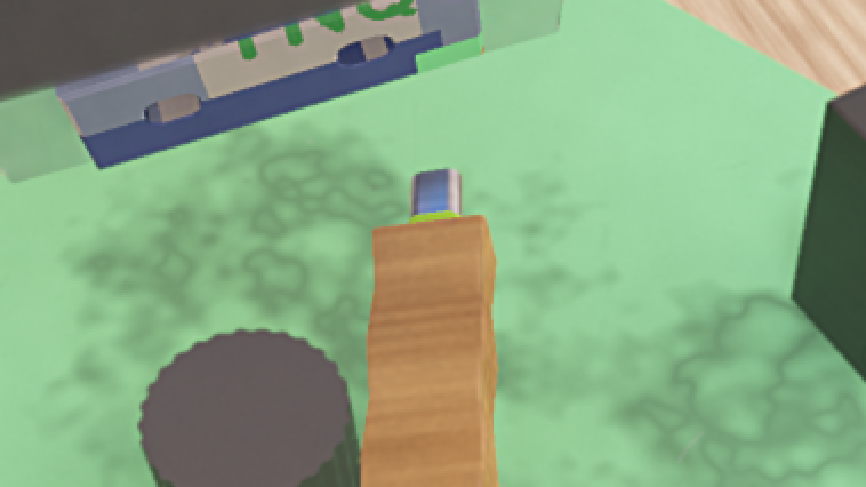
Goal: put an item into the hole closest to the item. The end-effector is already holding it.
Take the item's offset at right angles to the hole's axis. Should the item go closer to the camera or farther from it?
Closer
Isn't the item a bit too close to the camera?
No
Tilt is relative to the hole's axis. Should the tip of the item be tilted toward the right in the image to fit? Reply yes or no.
no
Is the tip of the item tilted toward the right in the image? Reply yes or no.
yes
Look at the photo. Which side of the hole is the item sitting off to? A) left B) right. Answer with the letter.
B
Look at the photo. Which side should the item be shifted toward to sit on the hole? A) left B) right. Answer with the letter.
A
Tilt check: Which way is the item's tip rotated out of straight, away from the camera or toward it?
The tip is rotated 16.1° away from the camera.
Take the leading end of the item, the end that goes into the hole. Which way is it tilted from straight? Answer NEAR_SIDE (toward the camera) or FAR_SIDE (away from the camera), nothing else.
FAR_SIDE
